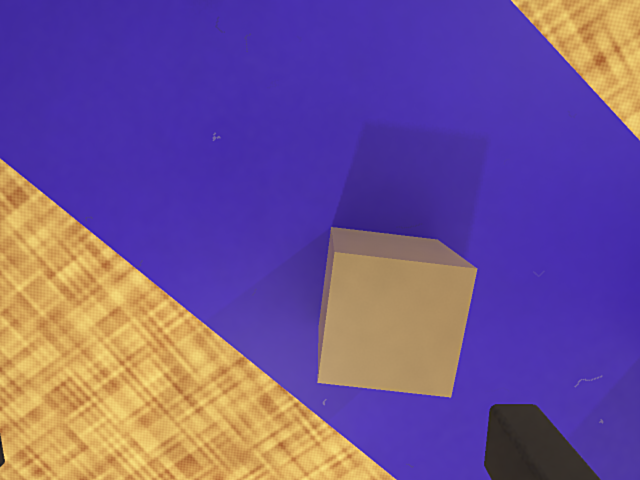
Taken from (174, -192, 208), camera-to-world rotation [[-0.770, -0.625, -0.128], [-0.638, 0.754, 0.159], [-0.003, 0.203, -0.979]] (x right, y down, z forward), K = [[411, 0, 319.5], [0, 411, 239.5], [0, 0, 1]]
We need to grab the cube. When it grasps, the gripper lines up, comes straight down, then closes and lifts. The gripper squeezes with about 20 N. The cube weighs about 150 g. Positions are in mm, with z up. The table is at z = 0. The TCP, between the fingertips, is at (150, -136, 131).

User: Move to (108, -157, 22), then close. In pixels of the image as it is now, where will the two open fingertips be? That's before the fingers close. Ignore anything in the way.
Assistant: (271, 302) and (489, 304)

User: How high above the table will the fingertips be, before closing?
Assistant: 22 mm

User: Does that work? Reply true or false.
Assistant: true
